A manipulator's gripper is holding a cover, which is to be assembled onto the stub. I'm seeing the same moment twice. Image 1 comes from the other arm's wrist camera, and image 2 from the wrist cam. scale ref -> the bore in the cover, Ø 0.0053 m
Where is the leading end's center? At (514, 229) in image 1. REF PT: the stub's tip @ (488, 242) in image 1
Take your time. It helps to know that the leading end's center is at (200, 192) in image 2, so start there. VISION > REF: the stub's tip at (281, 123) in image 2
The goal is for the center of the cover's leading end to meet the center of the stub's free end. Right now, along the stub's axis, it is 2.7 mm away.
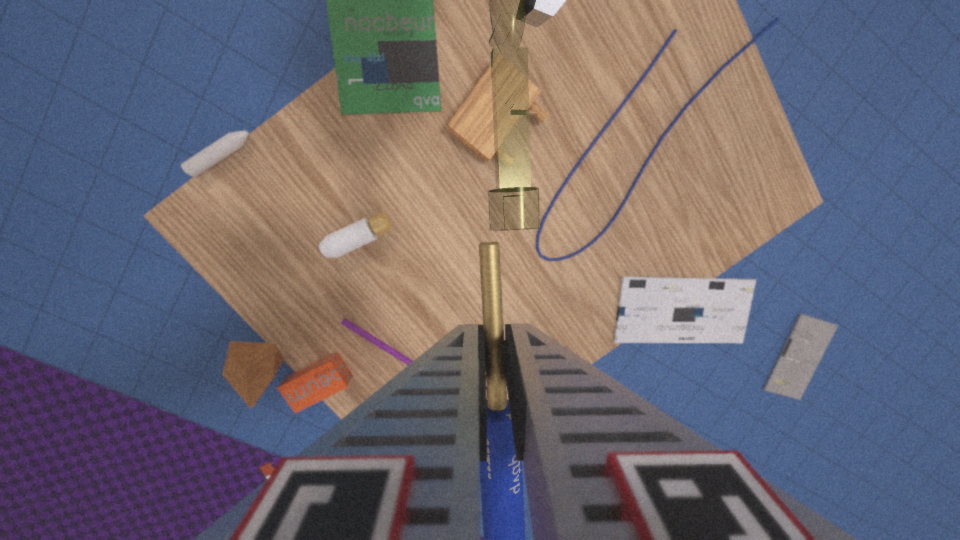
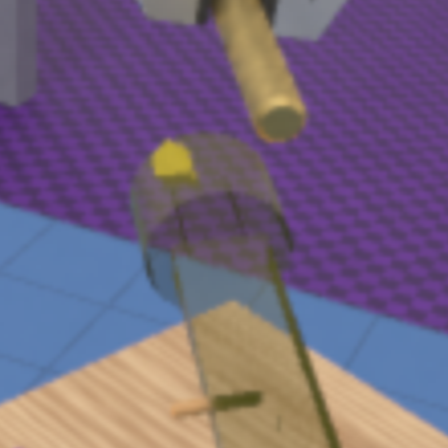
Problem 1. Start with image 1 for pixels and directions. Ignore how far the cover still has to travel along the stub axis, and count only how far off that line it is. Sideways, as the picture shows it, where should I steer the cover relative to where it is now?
Further left

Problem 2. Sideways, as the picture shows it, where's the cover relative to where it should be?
Too far right

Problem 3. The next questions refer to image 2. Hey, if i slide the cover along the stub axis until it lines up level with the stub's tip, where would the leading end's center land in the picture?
(195, 175)

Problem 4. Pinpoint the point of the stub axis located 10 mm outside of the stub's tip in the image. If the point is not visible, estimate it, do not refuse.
(306, 184)

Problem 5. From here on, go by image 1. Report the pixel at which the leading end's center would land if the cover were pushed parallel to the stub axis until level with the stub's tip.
(515, 239)

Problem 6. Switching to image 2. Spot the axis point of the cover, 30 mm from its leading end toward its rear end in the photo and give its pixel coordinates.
(265, 408)

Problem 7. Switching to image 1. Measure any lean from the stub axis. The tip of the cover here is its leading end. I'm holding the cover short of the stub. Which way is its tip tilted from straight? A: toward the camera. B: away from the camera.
B

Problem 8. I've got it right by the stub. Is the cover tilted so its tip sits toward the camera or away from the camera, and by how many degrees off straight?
Tip away from the camera, 2°

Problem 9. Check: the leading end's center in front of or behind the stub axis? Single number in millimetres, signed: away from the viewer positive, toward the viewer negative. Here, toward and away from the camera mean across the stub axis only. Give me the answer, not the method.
6.8

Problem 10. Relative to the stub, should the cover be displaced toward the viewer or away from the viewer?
Toward the viewer

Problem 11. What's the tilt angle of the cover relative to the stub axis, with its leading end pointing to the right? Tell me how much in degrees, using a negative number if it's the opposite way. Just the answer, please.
-1

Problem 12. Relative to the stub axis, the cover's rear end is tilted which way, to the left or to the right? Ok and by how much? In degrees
right, 1 degree

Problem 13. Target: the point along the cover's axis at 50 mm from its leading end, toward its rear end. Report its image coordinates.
(508, 17)

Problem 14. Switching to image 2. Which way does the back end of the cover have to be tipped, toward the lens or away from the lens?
Away from the lens

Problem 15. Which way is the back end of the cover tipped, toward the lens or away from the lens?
Toward the lens
